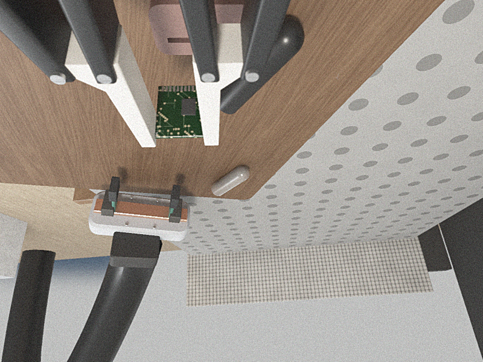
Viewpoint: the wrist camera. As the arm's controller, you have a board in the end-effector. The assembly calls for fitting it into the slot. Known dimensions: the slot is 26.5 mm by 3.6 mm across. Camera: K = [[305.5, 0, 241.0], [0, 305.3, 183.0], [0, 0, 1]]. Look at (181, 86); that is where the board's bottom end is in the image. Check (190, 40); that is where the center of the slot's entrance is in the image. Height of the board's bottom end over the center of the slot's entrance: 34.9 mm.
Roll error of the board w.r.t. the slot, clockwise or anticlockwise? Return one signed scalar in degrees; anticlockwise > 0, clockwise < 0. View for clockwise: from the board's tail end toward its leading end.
0
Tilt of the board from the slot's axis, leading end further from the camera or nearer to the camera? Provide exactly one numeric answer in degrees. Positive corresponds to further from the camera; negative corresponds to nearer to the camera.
0
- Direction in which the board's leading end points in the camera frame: [-0.05, -0.91, 0.40]
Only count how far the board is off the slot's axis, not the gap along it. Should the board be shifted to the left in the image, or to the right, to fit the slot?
It should be shifted to the right.
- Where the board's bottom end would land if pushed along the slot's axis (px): (183, 39)
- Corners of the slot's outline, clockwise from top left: (167, 37), (212, 37), (213, 42), (168, 42)
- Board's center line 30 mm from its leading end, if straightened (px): (179, 133)
